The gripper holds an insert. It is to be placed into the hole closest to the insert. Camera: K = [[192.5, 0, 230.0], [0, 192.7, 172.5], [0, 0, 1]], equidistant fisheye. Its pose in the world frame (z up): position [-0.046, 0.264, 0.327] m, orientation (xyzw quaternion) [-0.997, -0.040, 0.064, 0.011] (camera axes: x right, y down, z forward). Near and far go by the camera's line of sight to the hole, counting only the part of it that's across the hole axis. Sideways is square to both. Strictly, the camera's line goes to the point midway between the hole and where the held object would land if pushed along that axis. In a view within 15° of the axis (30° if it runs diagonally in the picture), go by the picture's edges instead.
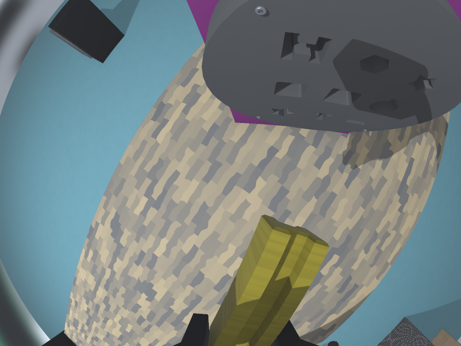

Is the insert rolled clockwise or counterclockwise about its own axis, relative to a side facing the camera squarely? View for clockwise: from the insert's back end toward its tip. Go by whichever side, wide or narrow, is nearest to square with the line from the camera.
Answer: clockwise
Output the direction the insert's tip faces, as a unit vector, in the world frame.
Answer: [0.28, 0.96, -0.04]
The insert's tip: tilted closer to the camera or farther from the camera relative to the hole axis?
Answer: farther
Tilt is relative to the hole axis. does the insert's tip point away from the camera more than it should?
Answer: yes
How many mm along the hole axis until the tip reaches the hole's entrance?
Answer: 92.8 mm
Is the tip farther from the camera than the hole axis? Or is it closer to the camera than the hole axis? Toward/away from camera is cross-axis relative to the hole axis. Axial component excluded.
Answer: closer
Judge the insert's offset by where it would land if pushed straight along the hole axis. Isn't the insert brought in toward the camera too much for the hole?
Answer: Yes
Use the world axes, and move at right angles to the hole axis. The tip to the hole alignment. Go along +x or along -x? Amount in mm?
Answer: 6.0 mm +x
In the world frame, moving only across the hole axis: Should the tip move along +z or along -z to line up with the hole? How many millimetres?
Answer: 9.9 mm -z
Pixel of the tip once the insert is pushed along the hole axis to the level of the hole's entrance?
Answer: (297, 36)
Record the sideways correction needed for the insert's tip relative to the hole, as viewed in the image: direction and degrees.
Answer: Left, 15°
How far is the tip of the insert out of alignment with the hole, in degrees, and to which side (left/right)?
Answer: 15 degrees, right
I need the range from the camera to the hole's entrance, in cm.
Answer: 11.8 cm
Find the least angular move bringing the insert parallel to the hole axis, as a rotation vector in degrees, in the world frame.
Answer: [2, 0, 16]
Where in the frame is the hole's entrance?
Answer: (304, 49)
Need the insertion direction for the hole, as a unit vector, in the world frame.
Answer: [0.00, 1.00, 0.00]
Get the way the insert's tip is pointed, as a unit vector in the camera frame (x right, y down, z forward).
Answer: [0.36, -0.93, 0.02]
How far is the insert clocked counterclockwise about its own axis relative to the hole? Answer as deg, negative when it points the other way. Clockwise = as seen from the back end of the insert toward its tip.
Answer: -7
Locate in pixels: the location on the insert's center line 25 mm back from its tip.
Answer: (270, 278)
